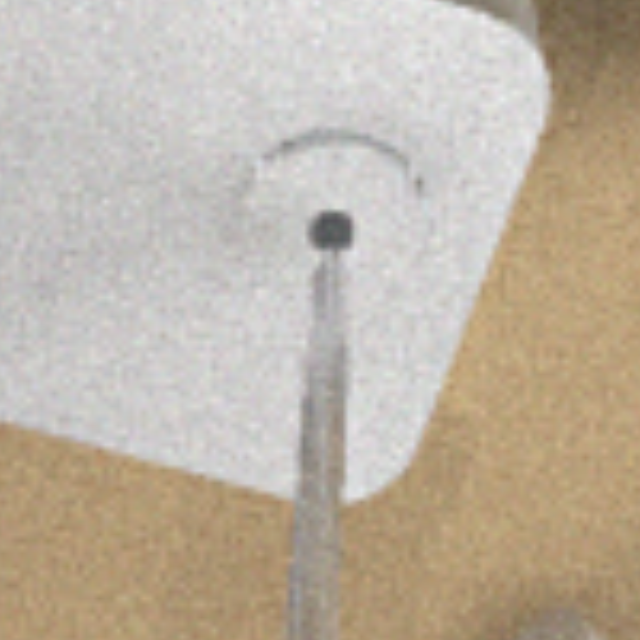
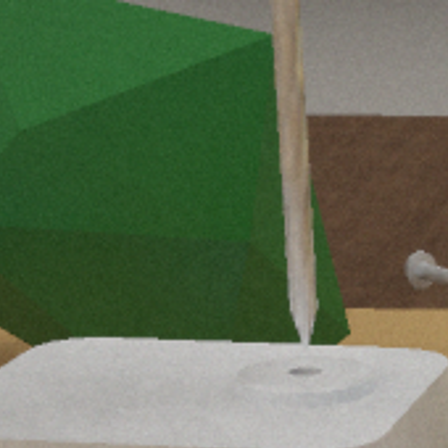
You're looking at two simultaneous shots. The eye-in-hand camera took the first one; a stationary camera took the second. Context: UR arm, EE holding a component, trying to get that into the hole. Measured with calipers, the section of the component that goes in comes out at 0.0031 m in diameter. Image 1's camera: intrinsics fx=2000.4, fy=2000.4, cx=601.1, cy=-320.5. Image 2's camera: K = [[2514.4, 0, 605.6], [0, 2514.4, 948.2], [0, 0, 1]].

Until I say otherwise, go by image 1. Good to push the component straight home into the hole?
Yes. It's lined up and straight, so push it straight in.
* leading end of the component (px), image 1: (333, 248)
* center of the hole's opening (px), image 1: (331, 232)
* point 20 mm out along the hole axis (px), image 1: (323, 367)
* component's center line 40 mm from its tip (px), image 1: (314, 575)
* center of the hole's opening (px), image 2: (305, 371)
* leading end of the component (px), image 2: (306, 348)
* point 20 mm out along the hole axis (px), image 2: (294, 189)
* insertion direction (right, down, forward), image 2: [0.01, 0.89, 0.45]
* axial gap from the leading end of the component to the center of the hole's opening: 2.6 mm
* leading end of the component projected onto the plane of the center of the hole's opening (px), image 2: (307, 371)
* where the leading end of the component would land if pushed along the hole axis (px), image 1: (334, 233)
